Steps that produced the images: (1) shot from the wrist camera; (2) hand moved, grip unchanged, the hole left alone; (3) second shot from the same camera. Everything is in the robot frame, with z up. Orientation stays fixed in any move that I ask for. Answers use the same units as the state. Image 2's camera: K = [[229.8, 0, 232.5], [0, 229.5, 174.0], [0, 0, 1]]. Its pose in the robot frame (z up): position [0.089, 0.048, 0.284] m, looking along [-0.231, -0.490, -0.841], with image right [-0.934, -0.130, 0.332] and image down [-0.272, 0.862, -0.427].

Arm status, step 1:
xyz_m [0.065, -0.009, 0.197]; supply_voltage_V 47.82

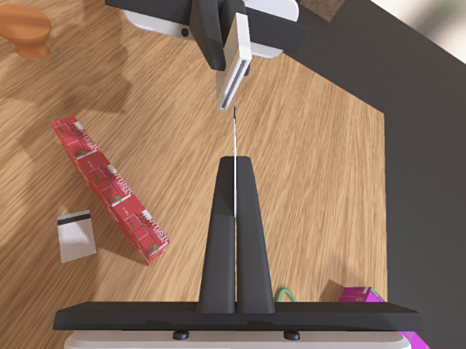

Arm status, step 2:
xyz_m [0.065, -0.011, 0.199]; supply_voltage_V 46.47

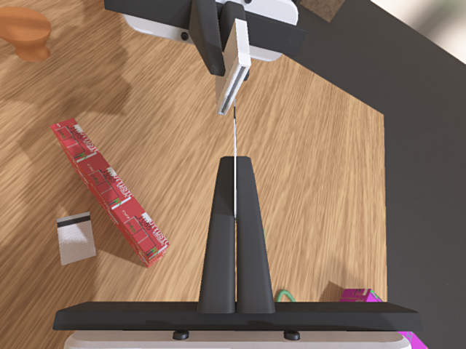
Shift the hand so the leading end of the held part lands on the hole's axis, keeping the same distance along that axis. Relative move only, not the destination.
[0.005, 0.002, 0.011]
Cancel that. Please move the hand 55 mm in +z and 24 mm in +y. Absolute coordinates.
[0.065, 0.013, 0.254]
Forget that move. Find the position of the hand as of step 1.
[0.065, -0.009, 0.197]
